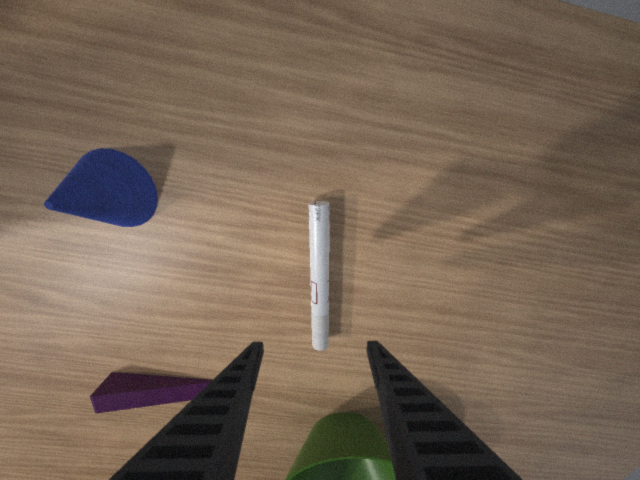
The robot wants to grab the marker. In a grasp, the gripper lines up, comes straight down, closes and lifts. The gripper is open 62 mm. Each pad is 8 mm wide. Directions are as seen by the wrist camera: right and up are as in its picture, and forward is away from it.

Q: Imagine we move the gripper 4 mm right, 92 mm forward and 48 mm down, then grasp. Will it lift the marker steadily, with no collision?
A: No.

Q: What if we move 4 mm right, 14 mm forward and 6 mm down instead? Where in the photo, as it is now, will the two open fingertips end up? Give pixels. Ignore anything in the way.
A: (274, 346) and (368, 345)

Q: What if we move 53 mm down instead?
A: (263, 435) and (366, 434)
